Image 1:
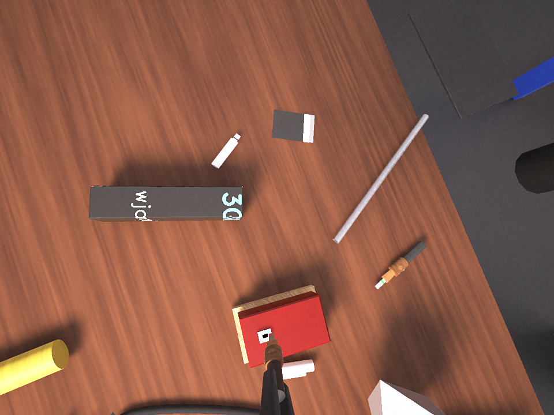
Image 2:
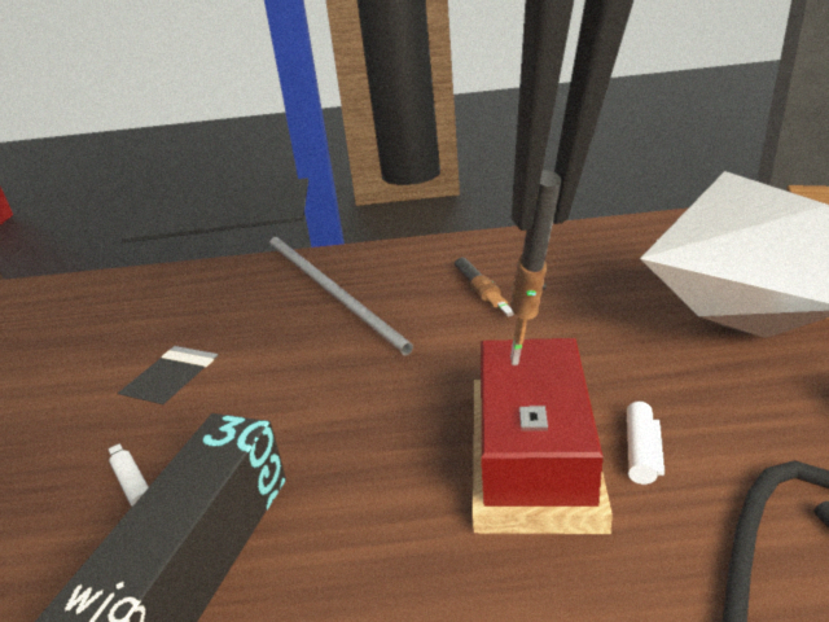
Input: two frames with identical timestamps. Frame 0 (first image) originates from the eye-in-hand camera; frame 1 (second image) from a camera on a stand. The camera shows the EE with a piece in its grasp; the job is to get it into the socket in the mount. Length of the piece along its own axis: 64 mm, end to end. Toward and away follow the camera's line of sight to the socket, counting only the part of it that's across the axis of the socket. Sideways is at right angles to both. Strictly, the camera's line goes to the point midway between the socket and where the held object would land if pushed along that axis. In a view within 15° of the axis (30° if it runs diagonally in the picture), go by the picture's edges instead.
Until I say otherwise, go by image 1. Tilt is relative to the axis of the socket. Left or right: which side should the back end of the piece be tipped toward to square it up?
Right
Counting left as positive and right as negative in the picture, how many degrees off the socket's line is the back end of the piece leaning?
11°
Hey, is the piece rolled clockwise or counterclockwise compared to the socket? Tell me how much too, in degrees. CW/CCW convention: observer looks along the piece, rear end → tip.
Hard to tell from this view: probably between 11° clockwise and 23° counterclockwise. A closer look or another angle would help.
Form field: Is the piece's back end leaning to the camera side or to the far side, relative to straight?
The back end leans 5° to the far side.
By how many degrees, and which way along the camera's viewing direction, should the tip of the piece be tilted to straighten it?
5° away from the camera
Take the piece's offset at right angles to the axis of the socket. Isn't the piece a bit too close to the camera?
Yes
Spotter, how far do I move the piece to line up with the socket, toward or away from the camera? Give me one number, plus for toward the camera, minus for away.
-4.8 mm
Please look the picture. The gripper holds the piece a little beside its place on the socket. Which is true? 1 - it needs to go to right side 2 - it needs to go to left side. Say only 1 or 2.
2
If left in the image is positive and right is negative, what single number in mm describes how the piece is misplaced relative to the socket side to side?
-4.3 mm
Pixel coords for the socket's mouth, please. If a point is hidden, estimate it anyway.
[265, 335]
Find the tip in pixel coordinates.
[271, 334]
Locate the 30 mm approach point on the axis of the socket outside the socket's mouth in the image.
[272, 349]
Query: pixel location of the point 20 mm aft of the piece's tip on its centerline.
[272, 349]
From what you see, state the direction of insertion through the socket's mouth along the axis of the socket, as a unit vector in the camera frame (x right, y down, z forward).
[-0.18, 0.14, 0.97]
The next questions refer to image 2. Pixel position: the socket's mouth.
[533, 416]
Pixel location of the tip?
[514, 360]
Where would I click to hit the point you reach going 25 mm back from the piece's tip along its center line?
[525, 299]
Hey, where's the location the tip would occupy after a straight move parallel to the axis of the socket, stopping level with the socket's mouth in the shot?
[515, 411]
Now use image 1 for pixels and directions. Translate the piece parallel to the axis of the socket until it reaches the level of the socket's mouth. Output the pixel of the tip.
[267, 326]
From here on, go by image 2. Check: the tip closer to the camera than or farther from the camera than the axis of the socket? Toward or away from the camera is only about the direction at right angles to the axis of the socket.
farther
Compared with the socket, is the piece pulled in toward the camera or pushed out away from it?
Pushed out
